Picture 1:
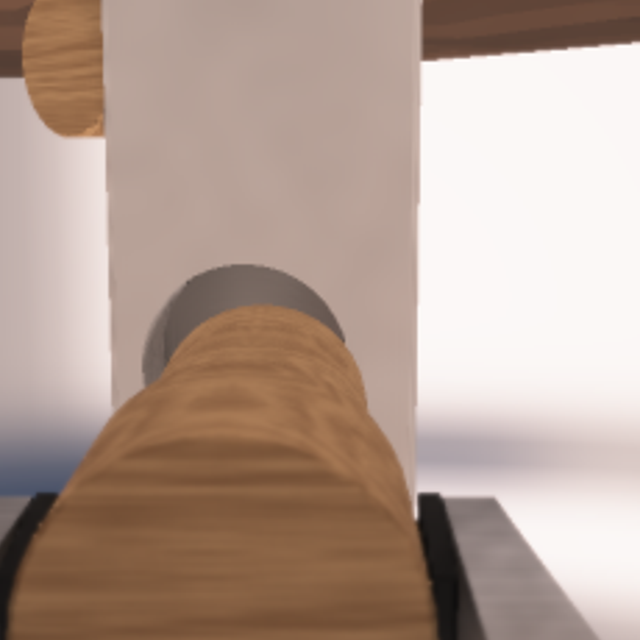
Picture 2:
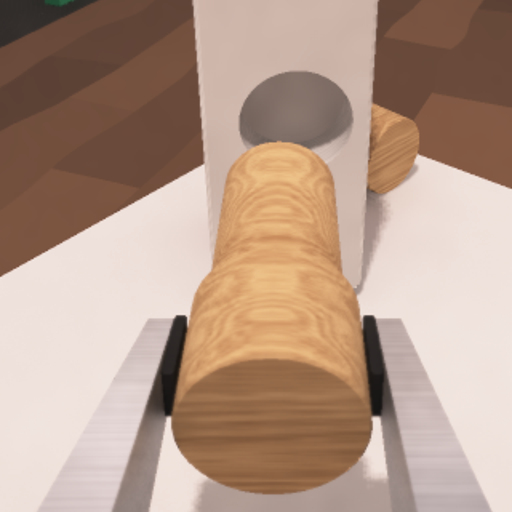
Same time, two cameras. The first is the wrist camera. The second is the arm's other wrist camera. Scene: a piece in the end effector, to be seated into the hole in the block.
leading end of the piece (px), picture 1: [262, 406]
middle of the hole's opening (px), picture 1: [245, 368]
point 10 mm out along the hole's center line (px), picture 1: [236, 380]
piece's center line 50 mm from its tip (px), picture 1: [241, 531]
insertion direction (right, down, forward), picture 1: [0.07, -0.16, 0.98]
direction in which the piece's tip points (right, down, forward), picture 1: [0.00, -0.19, 0.98]
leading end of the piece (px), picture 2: [279, 190]
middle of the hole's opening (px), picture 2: [296, 123]
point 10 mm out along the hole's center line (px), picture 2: [299, 140]
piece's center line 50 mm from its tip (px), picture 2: [275, 323]
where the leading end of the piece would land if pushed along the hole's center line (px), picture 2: [273, 128]
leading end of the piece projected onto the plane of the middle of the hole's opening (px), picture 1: [286, 360]

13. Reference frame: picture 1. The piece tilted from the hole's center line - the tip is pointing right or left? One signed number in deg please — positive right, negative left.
-4

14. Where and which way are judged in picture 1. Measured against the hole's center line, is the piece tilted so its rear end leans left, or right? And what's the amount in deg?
right, 4°

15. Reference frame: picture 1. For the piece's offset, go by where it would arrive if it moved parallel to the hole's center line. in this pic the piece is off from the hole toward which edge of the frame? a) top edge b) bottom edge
a

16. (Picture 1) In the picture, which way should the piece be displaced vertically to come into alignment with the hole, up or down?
Down

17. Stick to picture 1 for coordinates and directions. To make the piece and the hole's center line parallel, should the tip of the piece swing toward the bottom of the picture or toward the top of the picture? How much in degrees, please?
down, 1°

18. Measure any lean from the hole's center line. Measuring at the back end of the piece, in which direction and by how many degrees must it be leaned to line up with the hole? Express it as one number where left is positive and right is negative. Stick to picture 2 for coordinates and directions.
-4°

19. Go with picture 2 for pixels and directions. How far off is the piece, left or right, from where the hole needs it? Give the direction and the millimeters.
6.9 mm left

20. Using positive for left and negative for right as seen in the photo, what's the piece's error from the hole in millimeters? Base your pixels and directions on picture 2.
+6.9 mm
